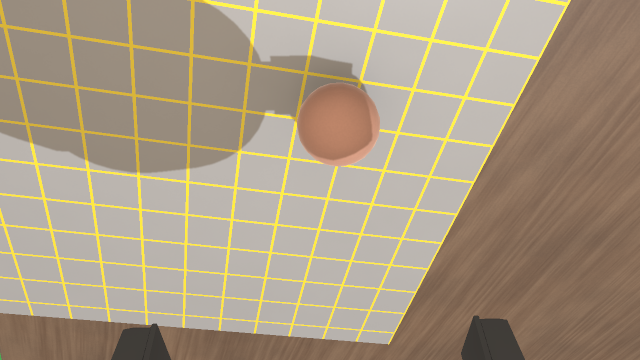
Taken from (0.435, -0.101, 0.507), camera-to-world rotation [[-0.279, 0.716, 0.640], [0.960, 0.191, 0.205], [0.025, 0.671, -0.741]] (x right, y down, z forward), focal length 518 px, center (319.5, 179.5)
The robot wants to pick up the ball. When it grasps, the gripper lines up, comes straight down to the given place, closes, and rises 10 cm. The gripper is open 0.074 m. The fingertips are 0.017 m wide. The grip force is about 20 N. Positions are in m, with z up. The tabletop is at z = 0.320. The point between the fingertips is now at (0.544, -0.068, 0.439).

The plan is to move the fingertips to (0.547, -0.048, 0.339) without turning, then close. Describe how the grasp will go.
It's held firmly, and lifts cleanly.

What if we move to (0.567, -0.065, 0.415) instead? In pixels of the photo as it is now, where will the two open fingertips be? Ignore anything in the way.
(184, 311) and (424, 305)

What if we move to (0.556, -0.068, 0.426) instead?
(170, 321) and (436, 314)
